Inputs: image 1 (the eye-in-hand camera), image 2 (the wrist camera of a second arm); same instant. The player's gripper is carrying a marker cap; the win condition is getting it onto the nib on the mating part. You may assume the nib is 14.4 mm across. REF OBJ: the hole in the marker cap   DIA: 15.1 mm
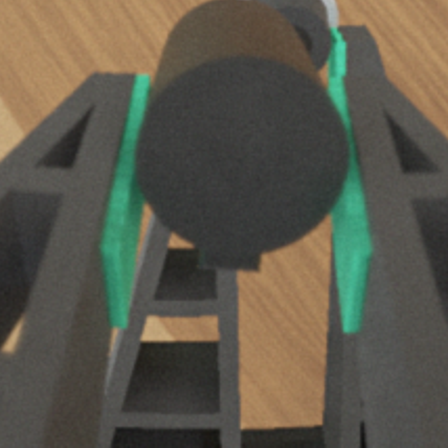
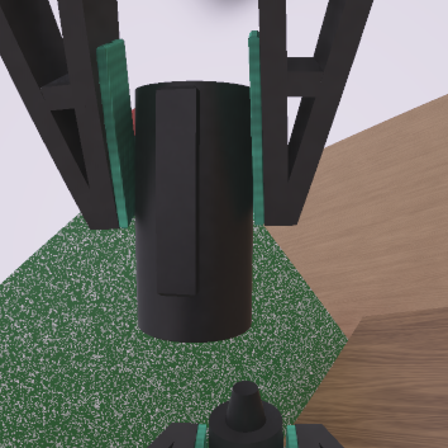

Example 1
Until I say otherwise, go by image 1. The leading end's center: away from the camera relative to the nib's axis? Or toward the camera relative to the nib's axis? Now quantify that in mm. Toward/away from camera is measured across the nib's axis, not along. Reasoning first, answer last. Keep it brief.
Image 1: leading end at (232, 67), nib at (291, 64)
Image 2: leading end at (194, 324), nib at (245, 387)
Let g be the gap along the axis, d the offset away from image 1's camera, and s the offset to the right in image 1
s ≈ -8.1 mm
In image 1 it looks -0.9 mm out along the axis: 0.4 g + 0.91 d + 0.07 s = -0.9
In image 2 it looks 10.6 mm out along the axis: 0.82 g - 0.57 d + 0.04 s = 10.6
Solving: g = 10.0 mm, d = -4.8 mm
=> toward, 4.8 mm
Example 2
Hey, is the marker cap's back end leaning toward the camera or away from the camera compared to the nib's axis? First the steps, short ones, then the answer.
If it were straight, the marker cap would be seen about 23° from end-on
It's seen about 13° from end-on
Its back end leans 23 - 13 = 10° toward the camera, so its leading end points away from the camera
=> toward
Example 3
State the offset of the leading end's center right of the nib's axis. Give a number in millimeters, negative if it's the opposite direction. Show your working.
Leading end at (232, 67), nib at (291, 64)
Gap along the axis ≈ 10.0 mm
Pushed straight on, it lands at (232, 39)
Its miss has a component of 56.6 px left
Scale that way ≈ 7.02 px/mm
Offset = 56.6 / 7.02 = 8.1 mm
=> -8.1
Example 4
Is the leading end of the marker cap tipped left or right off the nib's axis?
left
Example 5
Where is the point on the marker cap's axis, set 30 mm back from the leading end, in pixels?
(239, 133)
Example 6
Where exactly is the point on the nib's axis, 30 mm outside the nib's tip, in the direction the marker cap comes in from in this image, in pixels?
(309, 168)
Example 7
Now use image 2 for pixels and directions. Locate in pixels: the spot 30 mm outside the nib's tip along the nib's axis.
(243, 214)
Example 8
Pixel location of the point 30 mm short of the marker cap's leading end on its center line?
(194, 141)
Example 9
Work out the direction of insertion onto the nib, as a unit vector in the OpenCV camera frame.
[0.02, 0.93, 0.37]
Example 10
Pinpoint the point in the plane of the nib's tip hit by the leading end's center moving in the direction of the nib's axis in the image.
(197, 374)
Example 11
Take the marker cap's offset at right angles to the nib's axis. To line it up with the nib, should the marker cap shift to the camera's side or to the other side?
the camera's side
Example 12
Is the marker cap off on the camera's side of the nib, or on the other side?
the other side
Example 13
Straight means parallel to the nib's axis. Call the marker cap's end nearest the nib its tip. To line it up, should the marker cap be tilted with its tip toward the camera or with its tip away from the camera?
Tilt it 11° with its tip away from the camera.
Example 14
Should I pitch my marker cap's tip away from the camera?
Yes.
